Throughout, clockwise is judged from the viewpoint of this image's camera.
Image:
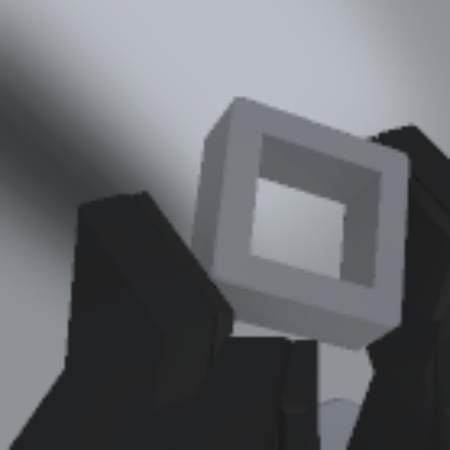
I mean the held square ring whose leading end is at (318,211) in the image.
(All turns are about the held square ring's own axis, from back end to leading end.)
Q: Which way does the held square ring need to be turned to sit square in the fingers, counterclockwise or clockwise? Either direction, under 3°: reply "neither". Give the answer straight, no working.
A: Counterclockwise
